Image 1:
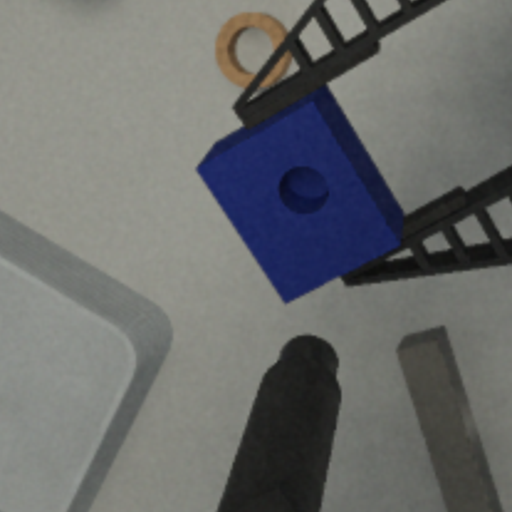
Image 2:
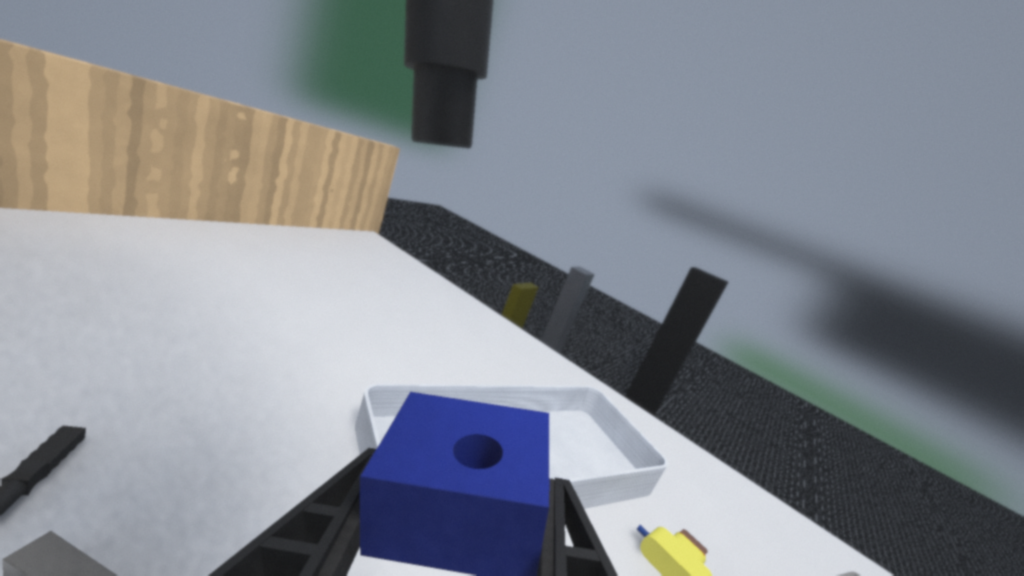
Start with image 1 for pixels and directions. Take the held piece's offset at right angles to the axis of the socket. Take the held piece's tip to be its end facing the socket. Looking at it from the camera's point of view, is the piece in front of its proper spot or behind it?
behind
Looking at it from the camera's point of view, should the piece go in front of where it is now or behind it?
front
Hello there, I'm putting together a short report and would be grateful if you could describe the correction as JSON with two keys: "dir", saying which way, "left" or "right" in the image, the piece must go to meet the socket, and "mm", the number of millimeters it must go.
{"dir": "left", "mm": 8.2}
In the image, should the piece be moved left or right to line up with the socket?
Left
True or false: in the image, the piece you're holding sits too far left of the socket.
False
